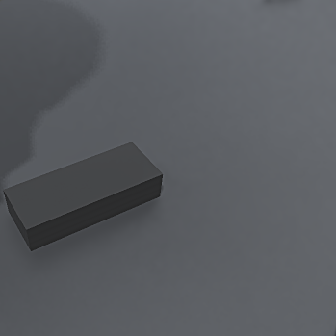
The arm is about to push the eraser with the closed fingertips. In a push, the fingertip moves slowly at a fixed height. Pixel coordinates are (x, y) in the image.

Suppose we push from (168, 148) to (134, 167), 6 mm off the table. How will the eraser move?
It slides along with almost no turn.
